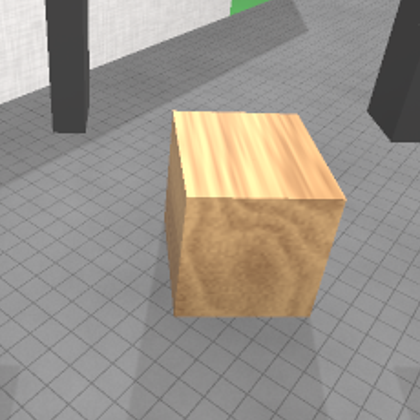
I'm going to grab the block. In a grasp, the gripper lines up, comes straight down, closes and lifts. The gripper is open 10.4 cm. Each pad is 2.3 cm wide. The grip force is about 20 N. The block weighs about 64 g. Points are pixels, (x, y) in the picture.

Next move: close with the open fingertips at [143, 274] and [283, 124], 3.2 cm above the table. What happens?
It's held firmly, and lifts cleanly.
